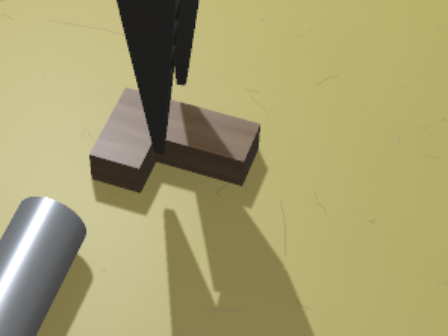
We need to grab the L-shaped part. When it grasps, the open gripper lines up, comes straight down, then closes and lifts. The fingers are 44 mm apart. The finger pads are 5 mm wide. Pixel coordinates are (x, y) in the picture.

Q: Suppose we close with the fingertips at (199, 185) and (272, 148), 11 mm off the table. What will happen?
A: It slips out as the fingers close.
